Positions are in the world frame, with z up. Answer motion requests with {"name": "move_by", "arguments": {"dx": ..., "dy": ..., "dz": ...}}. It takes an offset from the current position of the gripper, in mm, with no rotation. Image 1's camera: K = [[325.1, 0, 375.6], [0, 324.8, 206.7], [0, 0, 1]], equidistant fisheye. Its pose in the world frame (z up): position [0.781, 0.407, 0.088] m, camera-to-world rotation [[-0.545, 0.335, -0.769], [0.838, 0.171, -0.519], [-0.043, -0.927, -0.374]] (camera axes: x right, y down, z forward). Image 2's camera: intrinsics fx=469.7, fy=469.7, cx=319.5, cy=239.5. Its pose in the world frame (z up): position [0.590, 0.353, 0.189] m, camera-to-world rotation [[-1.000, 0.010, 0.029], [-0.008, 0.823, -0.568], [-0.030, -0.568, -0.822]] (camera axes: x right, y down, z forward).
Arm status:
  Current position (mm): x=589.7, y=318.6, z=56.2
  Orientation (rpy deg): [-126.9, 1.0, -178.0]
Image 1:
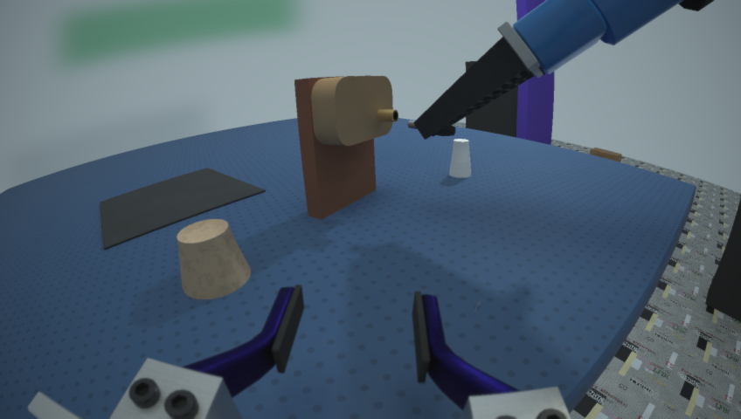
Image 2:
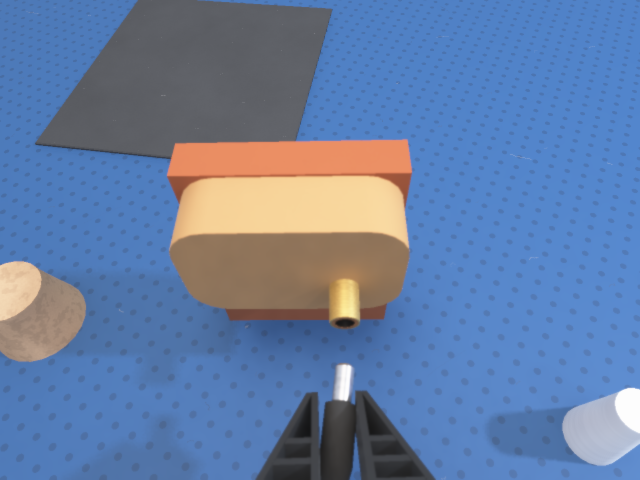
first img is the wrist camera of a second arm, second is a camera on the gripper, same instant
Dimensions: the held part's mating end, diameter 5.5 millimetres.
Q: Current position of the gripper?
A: x=589.7, y=318.6, z=56.2
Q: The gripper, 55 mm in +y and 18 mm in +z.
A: {"name": "move_by", "arguments": {"dx": 0.0, "dy": 55.0, "dz": 18.0}}
